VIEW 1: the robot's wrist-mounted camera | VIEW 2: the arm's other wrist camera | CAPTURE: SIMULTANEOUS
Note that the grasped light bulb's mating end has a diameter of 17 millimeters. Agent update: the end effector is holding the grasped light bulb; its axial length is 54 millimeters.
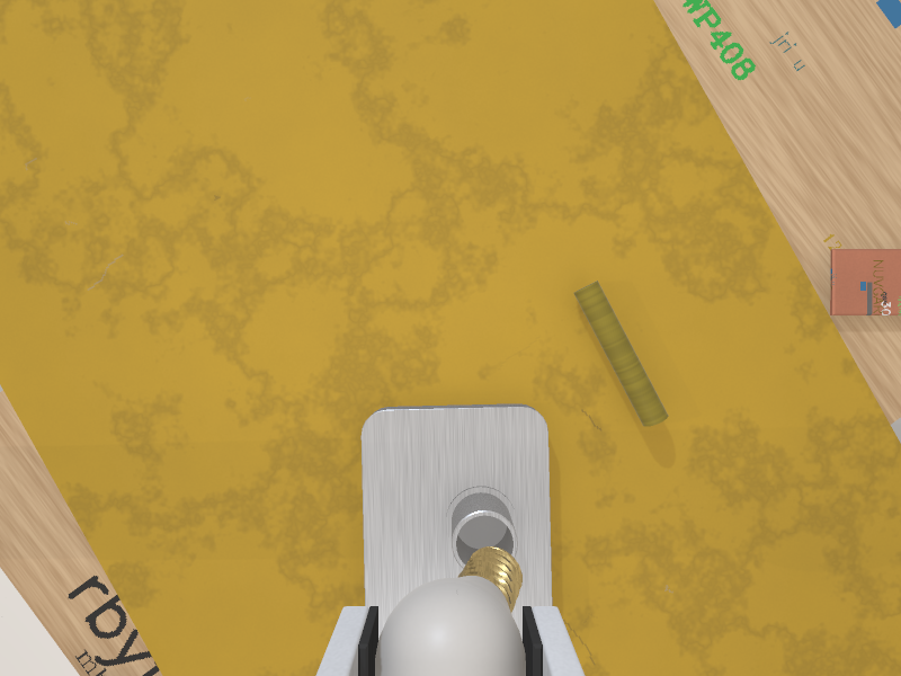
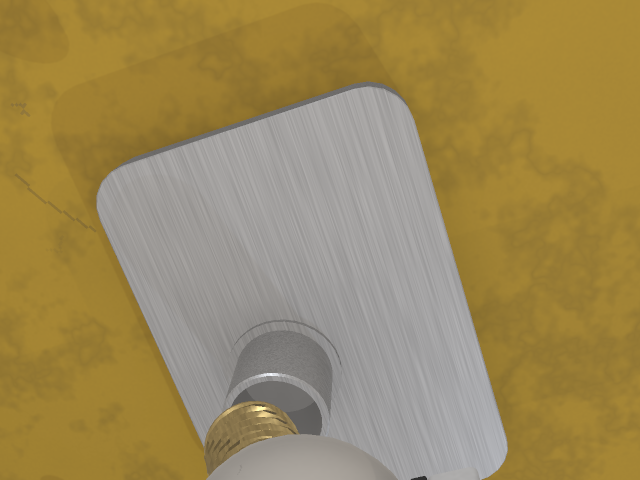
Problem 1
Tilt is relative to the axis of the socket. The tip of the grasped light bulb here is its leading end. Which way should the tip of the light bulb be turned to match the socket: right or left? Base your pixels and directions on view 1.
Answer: Left
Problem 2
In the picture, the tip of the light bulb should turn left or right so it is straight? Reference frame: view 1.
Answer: left
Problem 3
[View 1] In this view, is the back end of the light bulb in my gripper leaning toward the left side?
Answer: Yes
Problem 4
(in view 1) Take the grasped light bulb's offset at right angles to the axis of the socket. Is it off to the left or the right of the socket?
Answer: right
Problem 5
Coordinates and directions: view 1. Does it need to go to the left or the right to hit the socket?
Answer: left
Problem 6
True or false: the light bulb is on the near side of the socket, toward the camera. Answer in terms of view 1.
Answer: False
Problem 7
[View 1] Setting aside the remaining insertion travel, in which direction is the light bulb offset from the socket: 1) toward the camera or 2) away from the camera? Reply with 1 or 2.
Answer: 2
